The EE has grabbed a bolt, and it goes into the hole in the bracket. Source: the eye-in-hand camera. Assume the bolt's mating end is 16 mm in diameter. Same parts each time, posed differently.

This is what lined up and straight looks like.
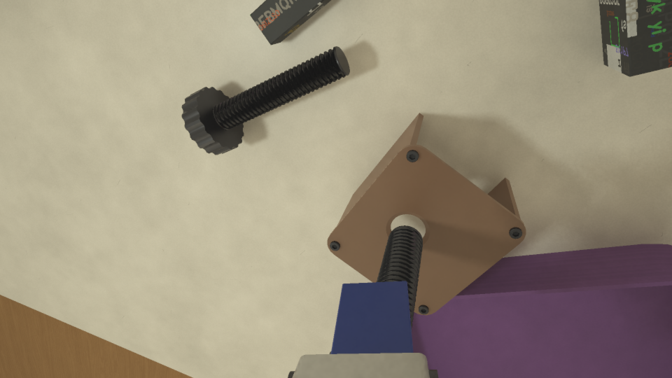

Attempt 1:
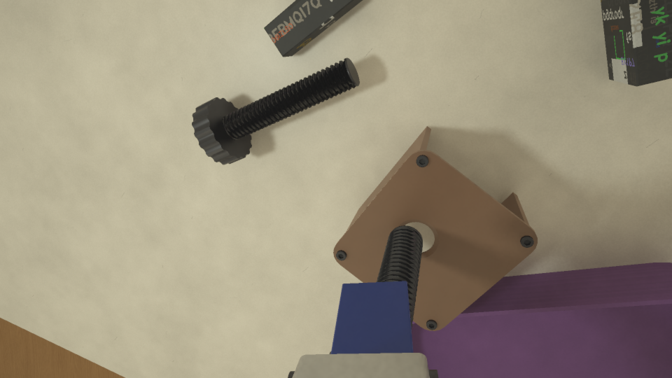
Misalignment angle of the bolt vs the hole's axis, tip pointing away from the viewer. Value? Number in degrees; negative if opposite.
-5
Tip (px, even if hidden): (405, 239)
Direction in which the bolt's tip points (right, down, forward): [0.25, -0.42, 0.87]

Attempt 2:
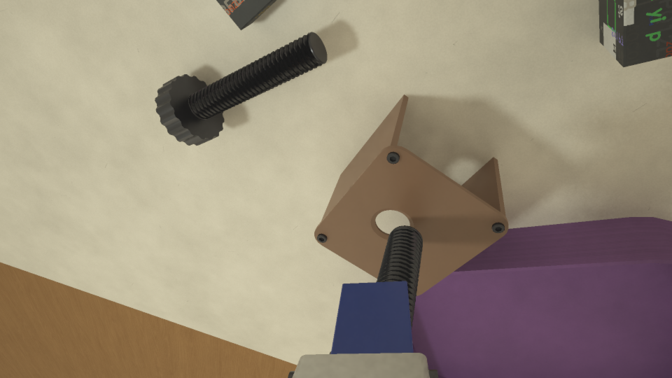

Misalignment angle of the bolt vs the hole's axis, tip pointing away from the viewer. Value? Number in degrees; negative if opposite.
11
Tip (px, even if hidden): (405, 239)
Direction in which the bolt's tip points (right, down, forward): [0.25, -0.42, 0.87]

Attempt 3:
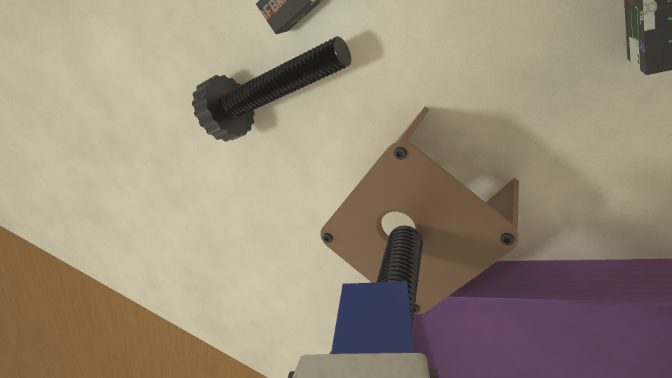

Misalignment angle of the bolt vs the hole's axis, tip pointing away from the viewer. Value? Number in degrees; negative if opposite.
5
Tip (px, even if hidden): (405, 239)
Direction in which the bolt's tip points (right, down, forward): [0.25, -0.42, 0.87]

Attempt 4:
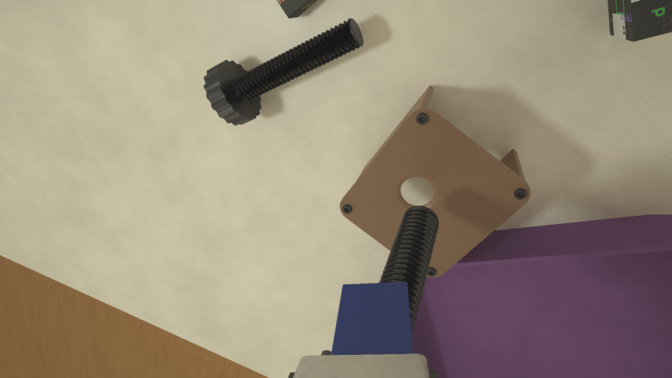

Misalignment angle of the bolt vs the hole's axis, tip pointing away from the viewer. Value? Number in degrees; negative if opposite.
-8
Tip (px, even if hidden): (421, 219)
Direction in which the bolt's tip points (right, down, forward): [0.34, -0.54, 0.77]

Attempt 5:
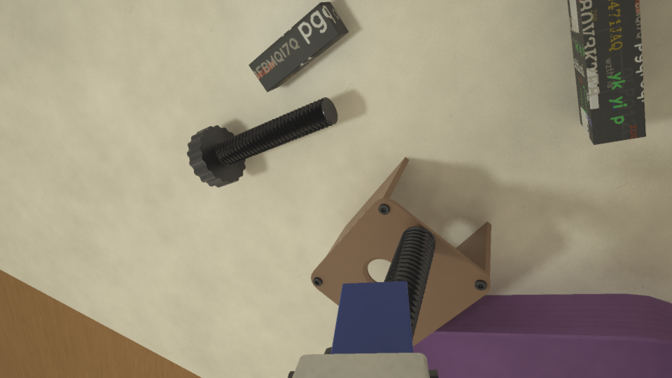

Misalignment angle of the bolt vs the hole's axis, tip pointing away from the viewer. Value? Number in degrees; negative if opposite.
0
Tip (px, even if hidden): (418, 240)
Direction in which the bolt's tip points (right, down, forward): [0.33, -0.42, 0.84]
